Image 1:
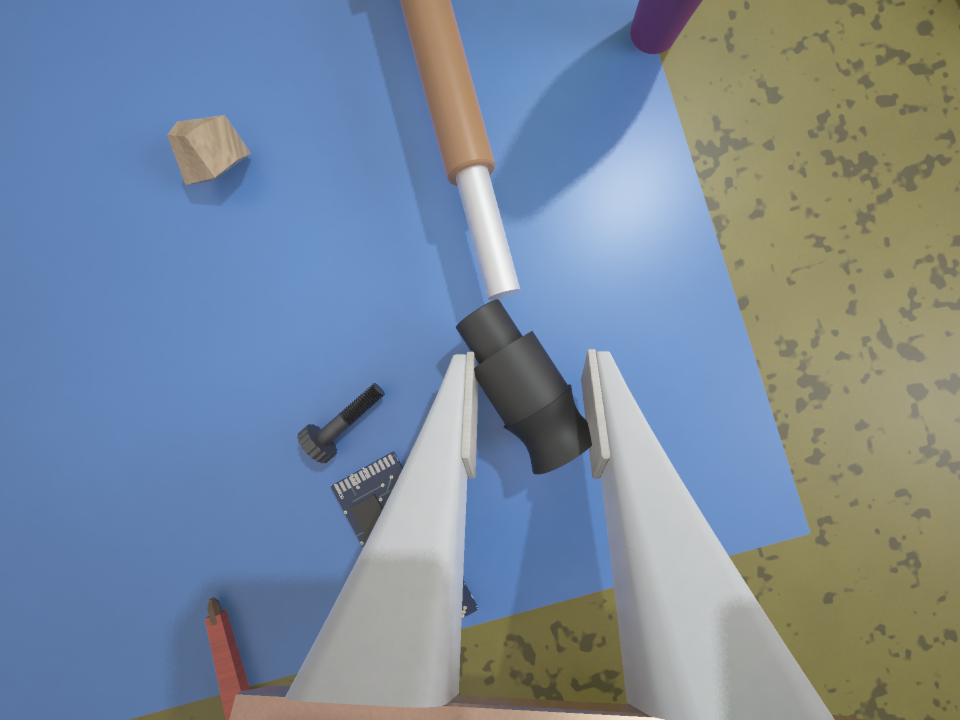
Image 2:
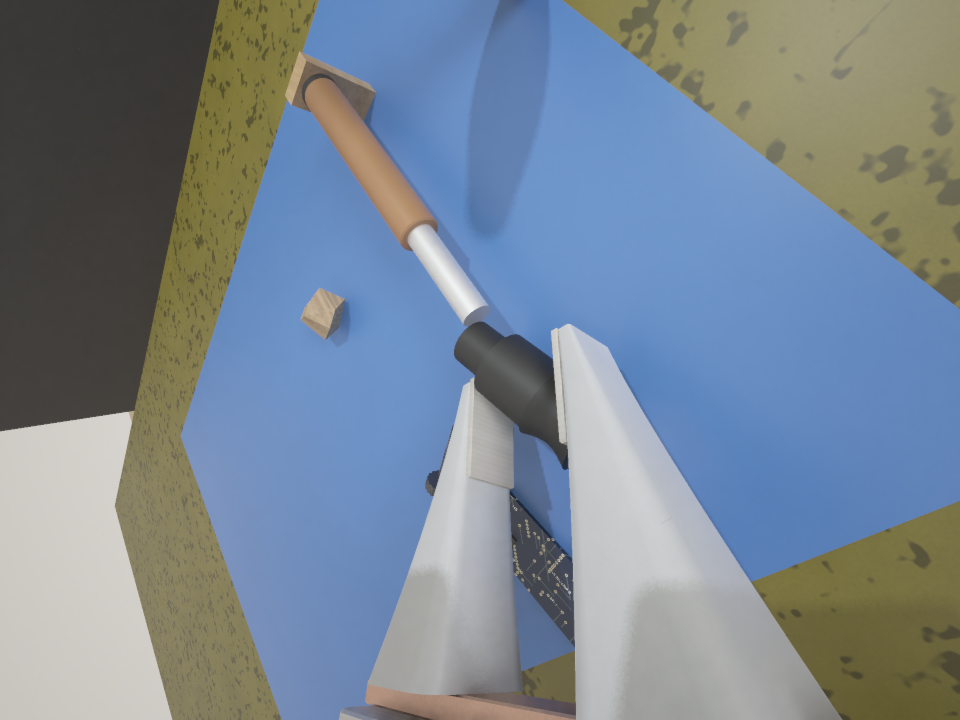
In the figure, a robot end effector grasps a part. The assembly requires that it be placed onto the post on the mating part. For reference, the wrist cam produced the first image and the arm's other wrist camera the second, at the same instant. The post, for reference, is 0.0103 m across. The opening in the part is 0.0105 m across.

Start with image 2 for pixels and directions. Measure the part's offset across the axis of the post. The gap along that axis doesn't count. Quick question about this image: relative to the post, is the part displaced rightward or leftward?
It's displaced leftward.
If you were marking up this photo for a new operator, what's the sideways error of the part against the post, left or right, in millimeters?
Left, 6.3 mm
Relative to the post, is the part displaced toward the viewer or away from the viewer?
Away from the viewer
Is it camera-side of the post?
No.
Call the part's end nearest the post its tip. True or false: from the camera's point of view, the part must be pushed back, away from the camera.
False
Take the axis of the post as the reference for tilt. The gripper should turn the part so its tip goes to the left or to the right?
So the tip goes to the right.
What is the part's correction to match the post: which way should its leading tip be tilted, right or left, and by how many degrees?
Right, 15 degrees
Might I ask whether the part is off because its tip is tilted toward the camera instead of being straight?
No
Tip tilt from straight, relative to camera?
10° away from the camera.
